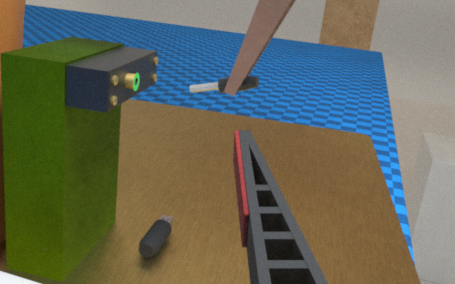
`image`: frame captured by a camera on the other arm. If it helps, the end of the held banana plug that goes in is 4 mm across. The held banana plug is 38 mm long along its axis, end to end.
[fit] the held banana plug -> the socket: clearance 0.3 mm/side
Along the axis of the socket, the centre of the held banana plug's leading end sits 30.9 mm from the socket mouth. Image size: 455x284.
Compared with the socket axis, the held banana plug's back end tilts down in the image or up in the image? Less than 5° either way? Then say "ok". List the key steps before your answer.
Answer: Tip at (190, 89)
30 mm back along its center line: (242, 83)
If it were straight, that would be at (245, 97)
The difference has a component of 13.3 px up in the image
At about 1.94 px/mm, that's 13.3 / 1.94 = 6.9 mm
Its back end leans asin(6.9 / 30) = 13° that way, so its tip points down in the image
Final answer: Up
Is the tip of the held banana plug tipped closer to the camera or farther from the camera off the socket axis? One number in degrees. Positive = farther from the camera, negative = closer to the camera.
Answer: 14
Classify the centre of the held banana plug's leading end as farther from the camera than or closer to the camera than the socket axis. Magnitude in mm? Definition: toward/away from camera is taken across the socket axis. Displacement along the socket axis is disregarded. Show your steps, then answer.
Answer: Tip at (190, 89), socket at (136, 81)
Gap along the axis ≈ 30.9 mm
Pushed straight in, it lands at (135, 80)
Its miss has a component of 0.4 px closer to the camera
Scale that way ≈ 0.6 px/mm
Offset = 0.4 / 0.6 = 0.7 mm
Final answer: Closer, 0.7 mm
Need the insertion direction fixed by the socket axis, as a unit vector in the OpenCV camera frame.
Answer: [-0.97, -0.17, 0.20]
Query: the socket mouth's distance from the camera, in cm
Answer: 29.4 cm
